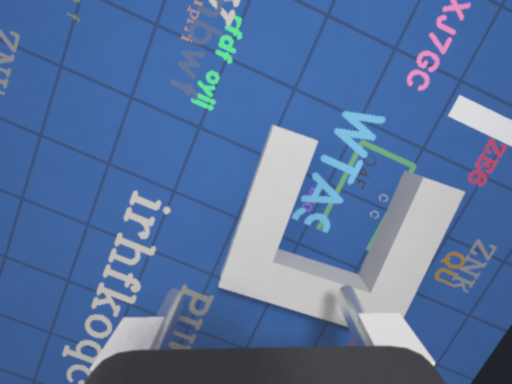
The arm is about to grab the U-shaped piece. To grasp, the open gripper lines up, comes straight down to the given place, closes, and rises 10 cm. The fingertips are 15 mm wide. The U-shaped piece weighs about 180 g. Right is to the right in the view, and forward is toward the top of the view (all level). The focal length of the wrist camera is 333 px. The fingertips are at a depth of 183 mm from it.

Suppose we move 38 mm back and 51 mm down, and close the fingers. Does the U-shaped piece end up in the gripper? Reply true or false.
false

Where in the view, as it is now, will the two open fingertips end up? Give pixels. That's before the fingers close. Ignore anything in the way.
(200, 309) and (318, 307)

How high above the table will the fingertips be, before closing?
6 mm

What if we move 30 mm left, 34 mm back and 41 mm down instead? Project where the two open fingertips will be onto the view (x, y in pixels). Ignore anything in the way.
(154, 312) and (277, 310)

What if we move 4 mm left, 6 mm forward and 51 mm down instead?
(192, 252) and (315, 250)
